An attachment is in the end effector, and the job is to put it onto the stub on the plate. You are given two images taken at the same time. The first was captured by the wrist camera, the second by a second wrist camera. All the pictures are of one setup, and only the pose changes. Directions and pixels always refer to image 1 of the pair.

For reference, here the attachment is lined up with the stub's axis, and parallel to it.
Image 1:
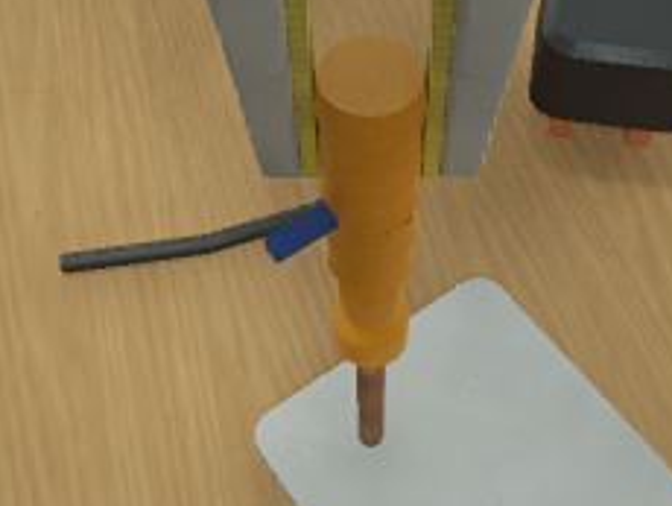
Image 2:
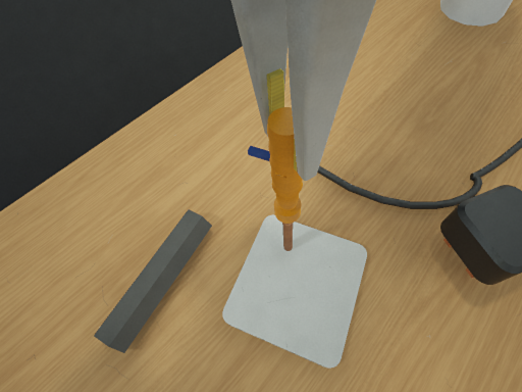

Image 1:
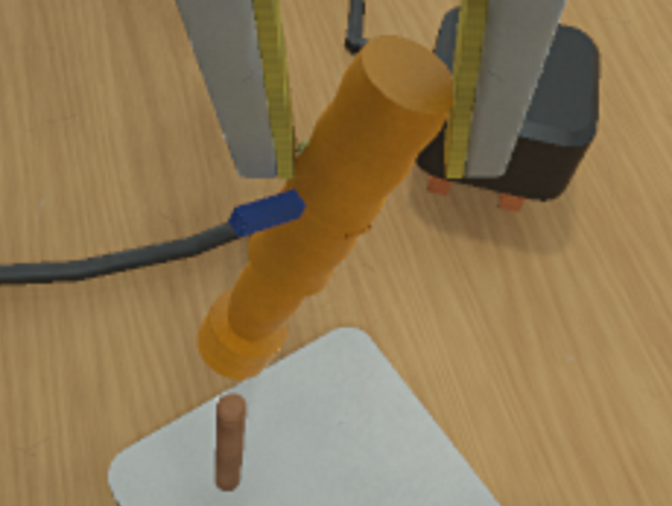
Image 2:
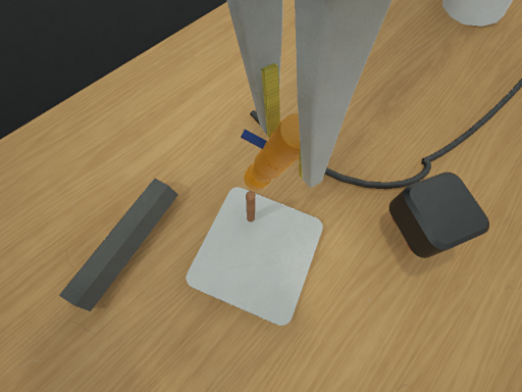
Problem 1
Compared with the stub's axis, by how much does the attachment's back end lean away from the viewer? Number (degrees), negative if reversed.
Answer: 3
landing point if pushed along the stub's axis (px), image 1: (231, 388)
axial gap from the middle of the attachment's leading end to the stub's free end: 17.8 mm

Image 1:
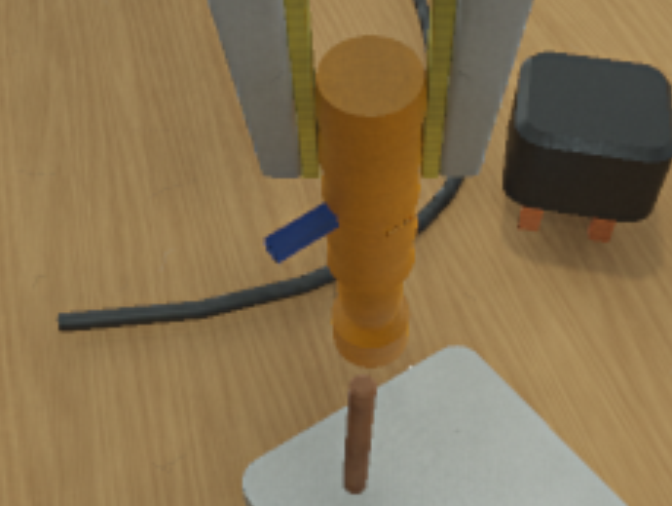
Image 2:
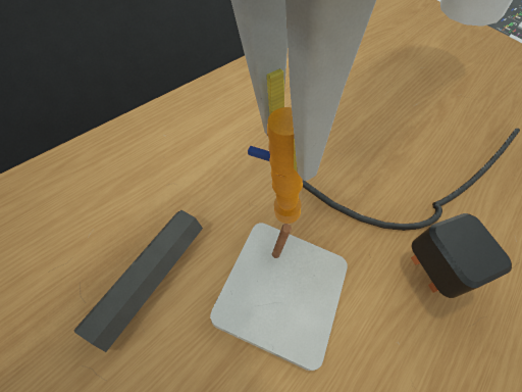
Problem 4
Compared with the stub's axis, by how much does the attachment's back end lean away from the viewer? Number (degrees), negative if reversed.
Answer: -11
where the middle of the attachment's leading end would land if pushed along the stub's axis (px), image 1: (364, 404)
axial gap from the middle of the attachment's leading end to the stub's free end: 22.9 mm

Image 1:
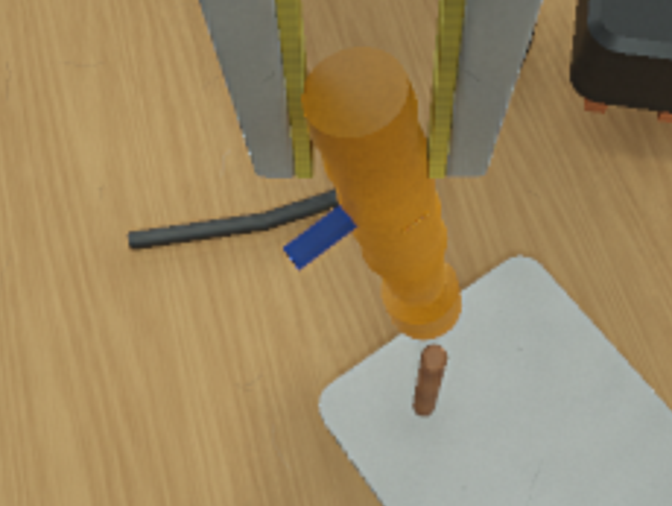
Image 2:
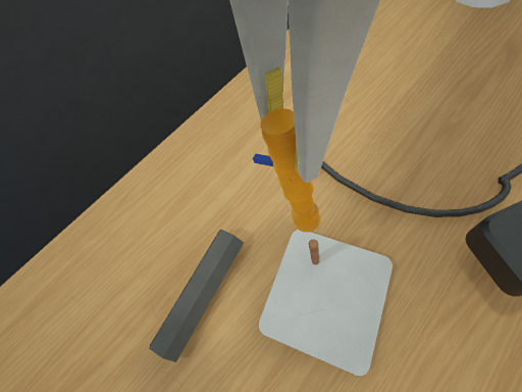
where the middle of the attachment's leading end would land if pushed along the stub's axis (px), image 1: (417, 355)
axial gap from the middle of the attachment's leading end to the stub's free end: 29.5 mm

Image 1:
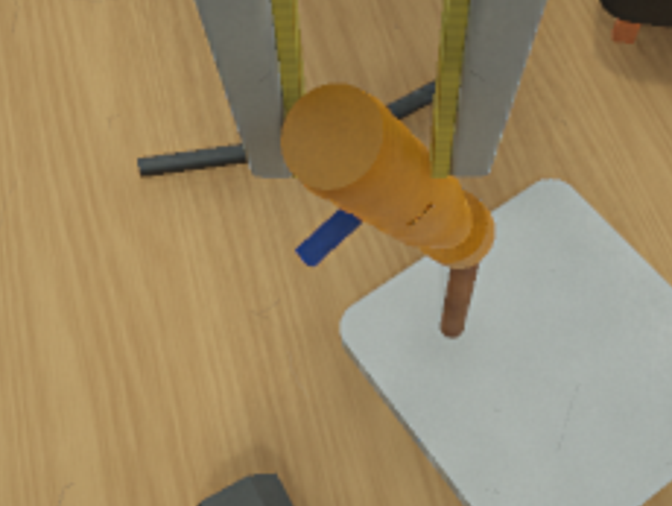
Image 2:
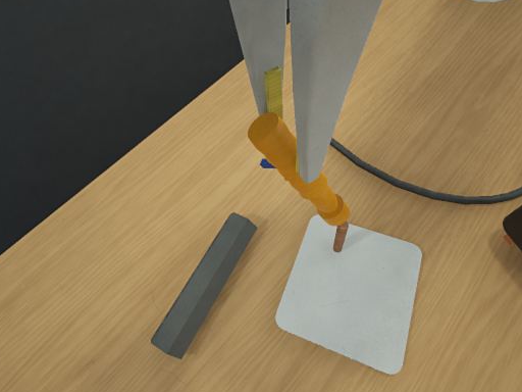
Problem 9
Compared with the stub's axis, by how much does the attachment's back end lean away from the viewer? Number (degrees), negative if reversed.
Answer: -22
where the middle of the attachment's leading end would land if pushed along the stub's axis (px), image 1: (454, 260)
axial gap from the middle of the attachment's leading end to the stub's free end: 11.2 mm

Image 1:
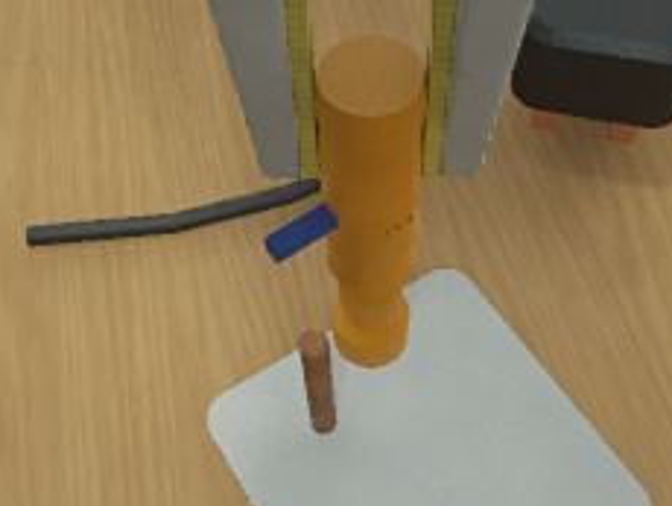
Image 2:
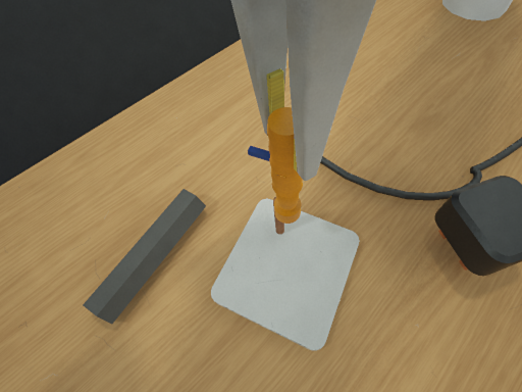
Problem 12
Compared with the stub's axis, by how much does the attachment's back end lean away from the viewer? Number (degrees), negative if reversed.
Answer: 0
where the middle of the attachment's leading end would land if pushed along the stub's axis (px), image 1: (370, 344)
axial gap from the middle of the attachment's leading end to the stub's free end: 4.3 mm
